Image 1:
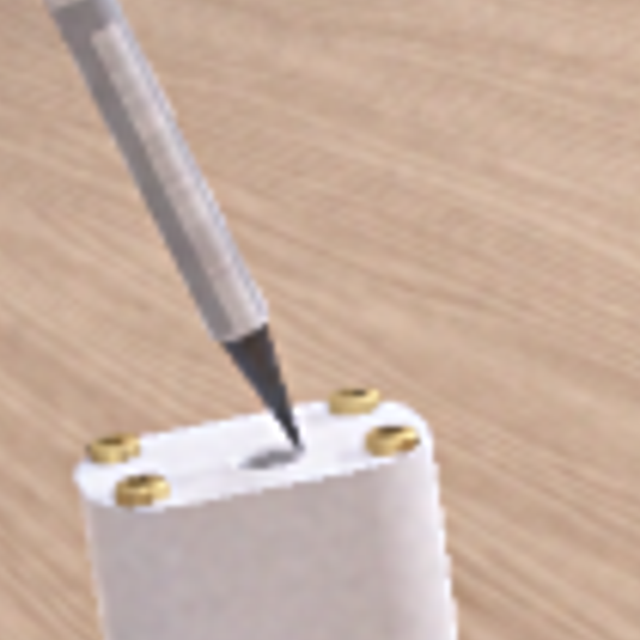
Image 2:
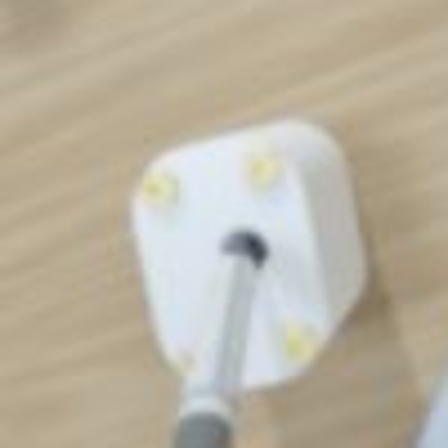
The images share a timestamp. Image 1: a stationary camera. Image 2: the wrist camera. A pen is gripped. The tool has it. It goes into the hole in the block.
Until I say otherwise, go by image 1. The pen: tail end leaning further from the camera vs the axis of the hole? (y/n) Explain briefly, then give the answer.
If it were straight, the pen would be seen about 73° from end-on
It's seen about 67° from end-on
Its tail end leans 73 - 67 = 6° nearer to the camera, so its leading end points further from the camera
So: No
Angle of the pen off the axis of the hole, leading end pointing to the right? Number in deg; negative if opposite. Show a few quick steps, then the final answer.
Leading end at (300, 448)
50 mm back along its center line: (111, 64)
If it were straight, that would be at (237, 15)
The difference has a component of 130.6 px to the left
At about 9.24 px/mm, that's 130.6 / 9.24 = 14.1 mm
Its tail end leans asin(14.1 / 50) = 16° that way, so its leading end points to the right
So: 16
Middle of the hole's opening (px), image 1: (268, 455)
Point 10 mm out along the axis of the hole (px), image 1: (256, 371)
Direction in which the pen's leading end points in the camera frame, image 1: [0.43, 0.84, 0.34]
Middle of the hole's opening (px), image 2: (244, 254)
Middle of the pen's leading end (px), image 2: (242, 231)
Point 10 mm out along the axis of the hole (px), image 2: (231, 263)
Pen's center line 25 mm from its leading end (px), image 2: (229, 300)
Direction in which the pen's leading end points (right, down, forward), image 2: [0.00, -0.48, 0.88]
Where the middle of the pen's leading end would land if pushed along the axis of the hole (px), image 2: (242, 231)
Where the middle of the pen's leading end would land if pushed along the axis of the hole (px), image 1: (300, 450)
